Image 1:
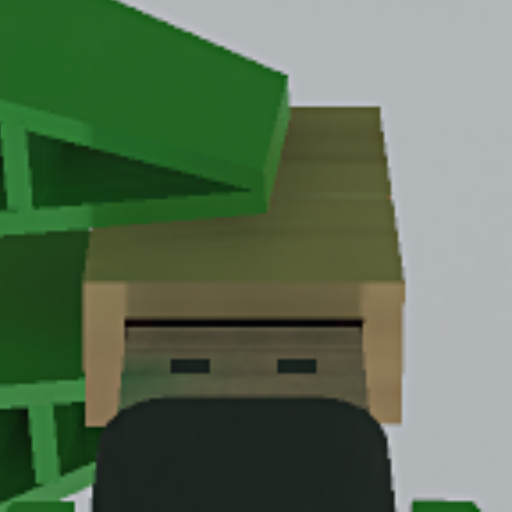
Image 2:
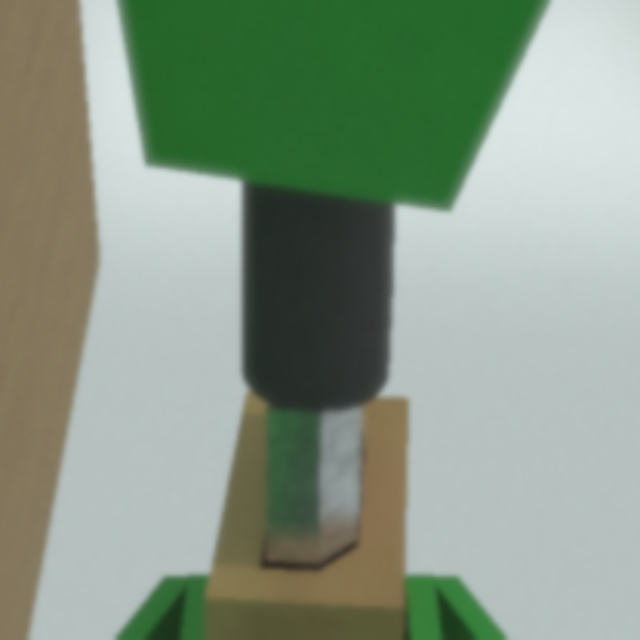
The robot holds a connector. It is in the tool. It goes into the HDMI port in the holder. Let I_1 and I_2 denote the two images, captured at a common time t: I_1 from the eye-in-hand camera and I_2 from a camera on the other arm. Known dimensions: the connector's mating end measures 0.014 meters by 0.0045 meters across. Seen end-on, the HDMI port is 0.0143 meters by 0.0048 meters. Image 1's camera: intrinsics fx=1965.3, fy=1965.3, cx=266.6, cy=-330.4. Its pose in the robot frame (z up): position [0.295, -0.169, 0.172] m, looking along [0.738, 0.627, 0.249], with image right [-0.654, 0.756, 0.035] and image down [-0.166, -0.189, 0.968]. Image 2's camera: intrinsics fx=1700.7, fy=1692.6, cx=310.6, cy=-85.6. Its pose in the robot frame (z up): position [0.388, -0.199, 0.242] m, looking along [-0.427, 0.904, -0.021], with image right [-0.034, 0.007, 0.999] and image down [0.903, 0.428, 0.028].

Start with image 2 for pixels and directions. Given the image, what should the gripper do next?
It's lined up and straight, so push it straight in.
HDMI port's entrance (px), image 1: (243, 354)
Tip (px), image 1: (243, 358)
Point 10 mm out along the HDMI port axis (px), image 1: (243, 459)
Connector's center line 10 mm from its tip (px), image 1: (243, 462)
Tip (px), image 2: (319, 485)
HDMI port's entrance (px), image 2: (317, 487)
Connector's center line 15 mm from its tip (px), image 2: (322, 230)
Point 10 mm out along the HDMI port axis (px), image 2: (319, 320)
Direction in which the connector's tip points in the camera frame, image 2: [-0.01, 0.97, 0.26]
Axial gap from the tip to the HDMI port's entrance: 0 mm
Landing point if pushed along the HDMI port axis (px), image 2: (319, 487)
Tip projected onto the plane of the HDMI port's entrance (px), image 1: (243, 356)
